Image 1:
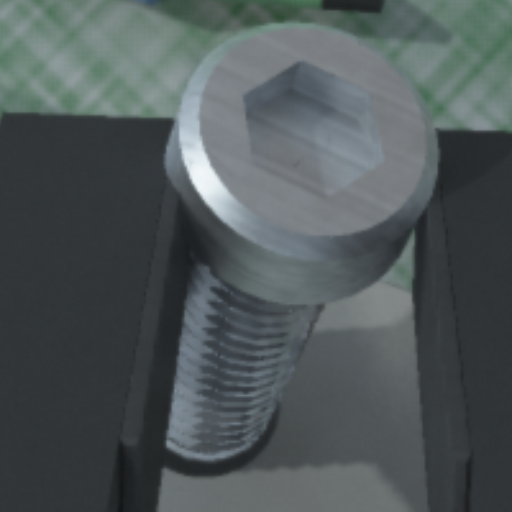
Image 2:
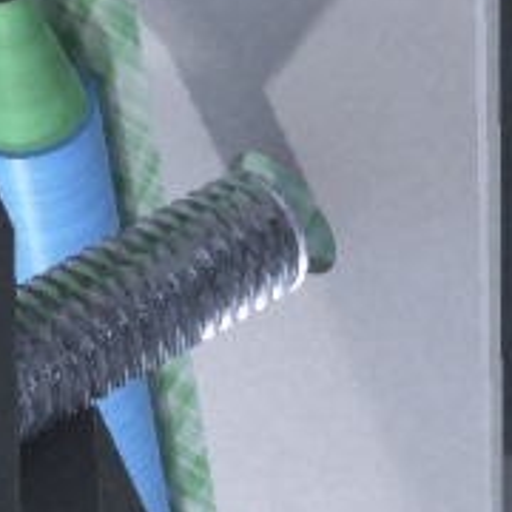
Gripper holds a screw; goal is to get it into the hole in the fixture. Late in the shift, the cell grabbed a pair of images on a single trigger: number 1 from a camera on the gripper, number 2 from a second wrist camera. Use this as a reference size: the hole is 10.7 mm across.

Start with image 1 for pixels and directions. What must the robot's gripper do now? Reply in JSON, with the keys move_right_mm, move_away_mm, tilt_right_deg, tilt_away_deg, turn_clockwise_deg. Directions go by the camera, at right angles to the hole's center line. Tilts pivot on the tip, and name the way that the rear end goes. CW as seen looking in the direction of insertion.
{"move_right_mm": 0.0, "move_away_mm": 0.2, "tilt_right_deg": -11, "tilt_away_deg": 1, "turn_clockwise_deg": 0}
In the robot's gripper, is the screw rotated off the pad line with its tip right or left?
left
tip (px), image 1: [203, 394]
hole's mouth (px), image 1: [204, 402]
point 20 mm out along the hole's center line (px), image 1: [199, 267]
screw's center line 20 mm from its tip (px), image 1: [257, 262]
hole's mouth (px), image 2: [281, 213]
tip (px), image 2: [265, 229]
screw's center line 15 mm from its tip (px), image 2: [103, 318]
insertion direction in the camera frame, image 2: [0.74, -0.57, 0.36]
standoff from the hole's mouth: 1.9 mm
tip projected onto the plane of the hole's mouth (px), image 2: [283, 214]
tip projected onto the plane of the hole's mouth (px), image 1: [204, 405]
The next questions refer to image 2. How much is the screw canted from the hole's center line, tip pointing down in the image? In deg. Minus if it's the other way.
+9
